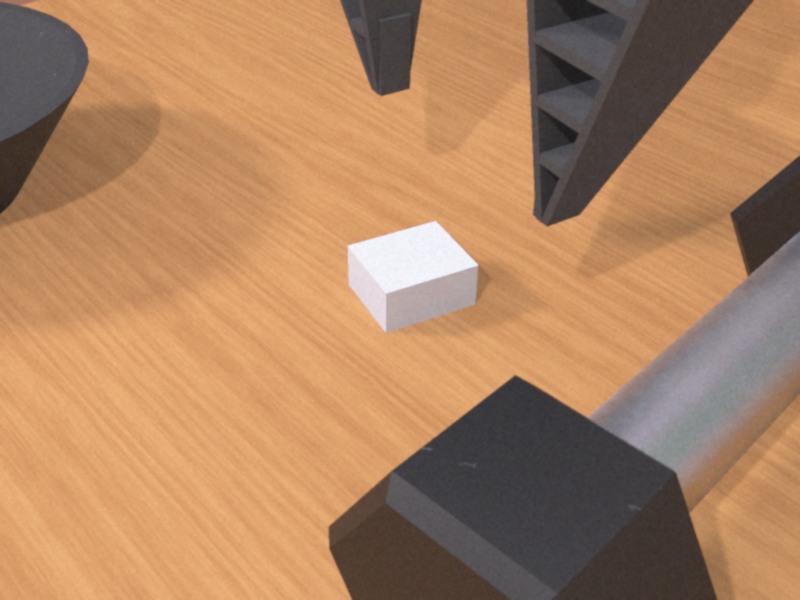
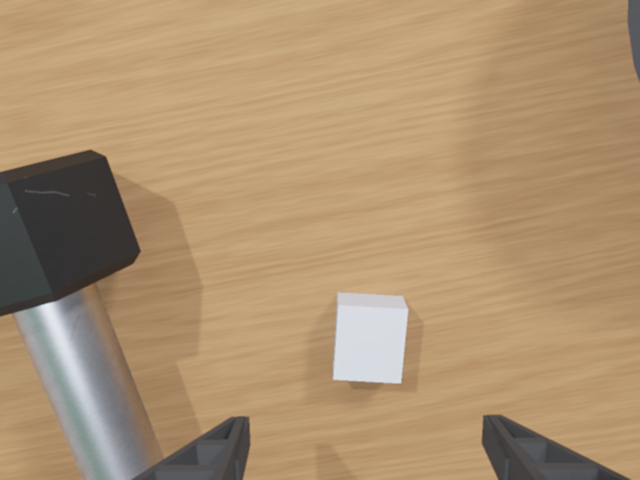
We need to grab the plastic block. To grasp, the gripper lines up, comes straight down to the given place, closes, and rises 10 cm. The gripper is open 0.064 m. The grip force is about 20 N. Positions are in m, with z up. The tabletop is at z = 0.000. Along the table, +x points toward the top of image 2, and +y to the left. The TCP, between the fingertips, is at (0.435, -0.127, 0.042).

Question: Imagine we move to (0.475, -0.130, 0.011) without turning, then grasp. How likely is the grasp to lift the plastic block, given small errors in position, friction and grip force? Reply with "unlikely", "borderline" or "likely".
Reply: unlikely

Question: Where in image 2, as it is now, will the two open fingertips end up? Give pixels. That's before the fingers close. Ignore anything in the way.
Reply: (269, 263) and (473, 260)

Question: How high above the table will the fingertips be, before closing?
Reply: 0.011 m
